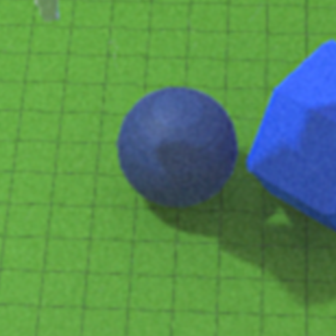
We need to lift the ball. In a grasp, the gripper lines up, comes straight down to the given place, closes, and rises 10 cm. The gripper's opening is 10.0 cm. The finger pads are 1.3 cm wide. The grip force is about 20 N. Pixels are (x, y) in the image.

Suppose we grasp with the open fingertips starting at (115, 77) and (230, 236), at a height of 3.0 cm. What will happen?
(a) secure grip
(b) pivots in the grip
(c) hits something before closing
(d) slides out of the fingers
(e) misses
a
